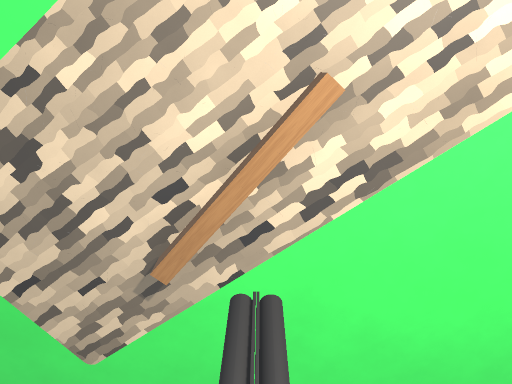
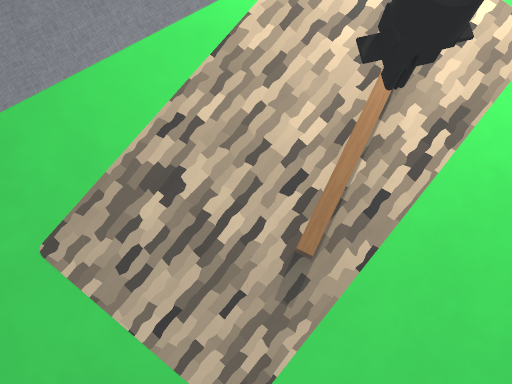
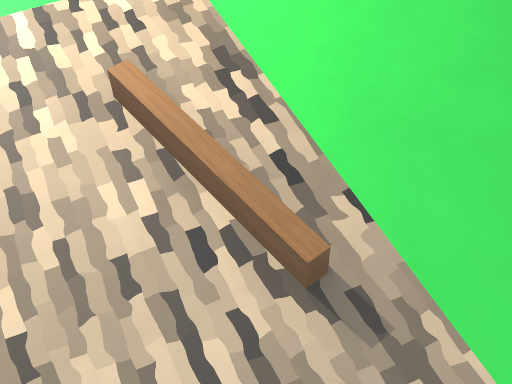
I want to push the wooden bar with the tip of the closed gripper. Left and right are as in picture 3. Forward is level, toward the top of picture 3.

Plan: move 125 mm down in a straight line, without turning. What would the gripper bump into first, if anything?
Nothing
